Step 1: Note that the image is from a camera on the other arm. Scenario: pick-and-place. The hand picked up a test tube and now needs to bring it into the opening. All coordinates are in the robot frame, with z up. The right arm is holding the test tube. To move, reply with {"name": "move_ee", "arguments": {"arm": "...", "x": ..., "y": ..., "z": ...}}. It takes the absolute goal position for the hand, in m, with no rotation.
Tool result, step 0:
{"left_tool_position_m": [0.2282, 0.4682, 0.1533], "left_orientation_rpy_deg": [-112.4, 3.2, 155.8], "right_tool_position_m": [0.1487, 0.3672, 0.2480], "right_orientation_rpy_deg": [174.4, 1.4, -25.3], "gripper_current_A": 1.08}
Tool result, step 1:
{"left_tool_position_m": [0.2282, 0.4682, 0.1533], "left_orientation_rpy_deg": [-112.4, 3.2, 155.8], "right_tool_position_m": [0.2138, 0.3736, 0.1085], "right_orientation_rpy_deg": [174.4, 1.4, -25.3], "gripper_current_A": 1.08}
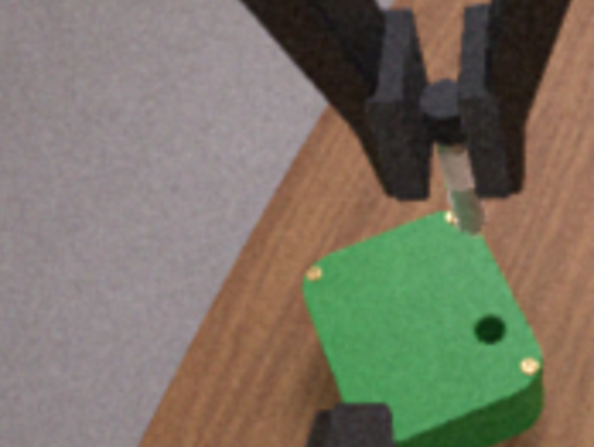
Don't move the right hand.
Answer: {"name": "move_ee", "arguments": {"arm": "right", "x": 0.2138, "y": 0.3736, "z": 0.1085}}
